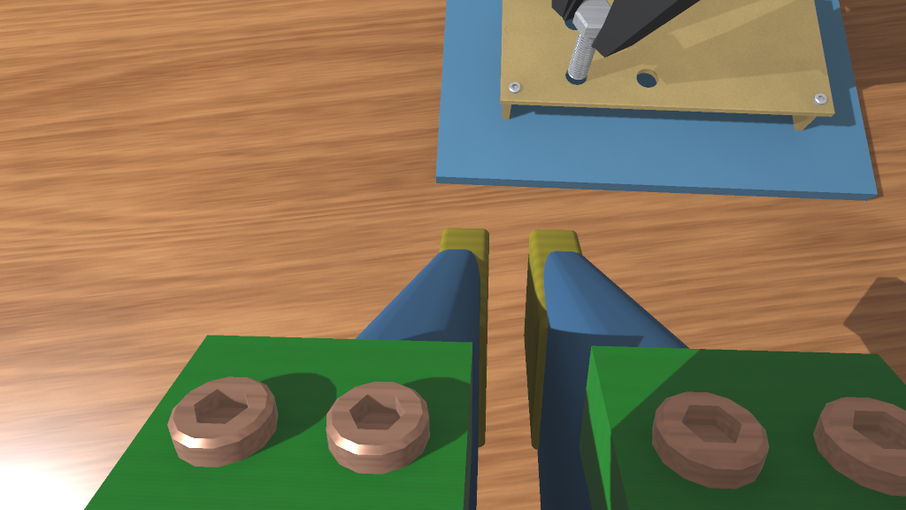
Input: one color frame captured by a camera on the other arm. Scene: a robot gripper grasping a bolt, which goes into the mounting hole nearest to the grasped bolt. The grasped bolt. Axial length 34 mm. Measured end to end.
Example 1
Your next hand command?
It's lined up and straight, so push it straight in.
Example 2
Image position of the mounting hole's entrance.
(576, 75)
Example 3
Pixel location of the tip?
(577, 71)
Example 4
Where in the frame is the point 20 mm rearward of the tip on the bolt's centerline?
(588, 38)
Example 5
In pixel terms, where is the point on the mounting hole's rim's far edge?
(579, 66)
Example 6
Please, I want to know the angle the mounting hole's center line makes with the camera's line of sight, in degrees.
37.0
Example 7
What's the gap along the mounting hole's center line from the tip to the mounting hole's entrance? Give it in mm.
2.3 mm
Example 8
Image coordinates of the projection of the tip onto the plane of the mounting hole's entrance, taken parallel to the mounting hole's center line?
(576, 75)
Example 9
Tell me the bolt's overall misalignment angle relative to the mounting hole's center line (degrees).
0.1
